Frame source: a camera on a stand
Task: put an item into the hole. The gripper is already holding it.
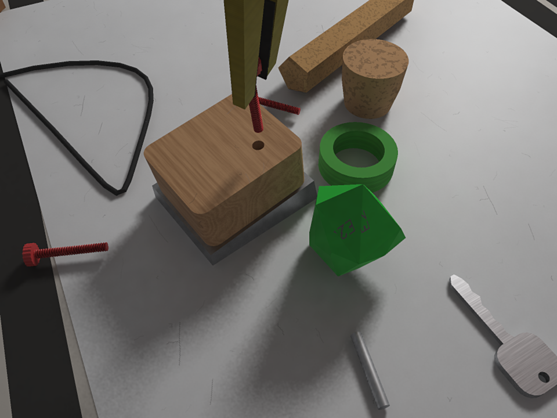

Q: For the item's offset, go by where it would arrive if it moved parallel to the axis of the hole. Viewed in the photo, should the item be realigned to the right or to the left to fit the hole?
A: Left

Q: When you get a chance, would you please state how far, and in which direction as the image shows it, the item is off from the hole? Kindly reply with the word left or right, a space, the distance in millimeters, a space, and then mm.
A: right 1.3 mm
